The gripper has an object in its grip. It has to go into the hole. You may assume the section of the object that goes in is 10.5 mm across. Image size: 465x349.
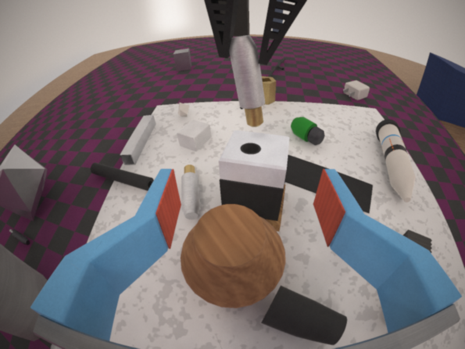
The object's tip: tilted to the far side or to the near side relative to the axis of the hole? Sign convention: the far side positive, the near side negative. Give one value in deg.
-2

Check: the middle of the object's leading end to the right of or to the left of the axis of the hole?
right

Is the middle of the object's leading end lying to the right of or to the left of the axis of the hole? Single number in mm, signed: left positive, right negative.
-2.7

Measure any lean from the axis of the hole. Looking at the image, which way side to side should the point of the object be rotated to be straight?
Left

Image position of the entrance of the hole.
(250, 148)

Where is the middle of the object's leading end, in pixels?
(255, 124)

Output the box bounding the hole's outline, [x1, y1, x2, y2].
[242, 143, 258, 153]

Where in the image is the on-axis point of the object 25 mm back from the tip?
(249, 86)

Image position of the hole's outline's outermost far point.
(250, 143)

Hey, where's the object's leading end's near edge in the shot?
(255, 127)

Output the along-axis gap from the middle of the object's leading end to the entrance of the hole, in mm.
17.8

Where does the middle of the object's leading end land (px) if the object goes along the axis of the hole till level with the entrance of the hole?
(254, 148)
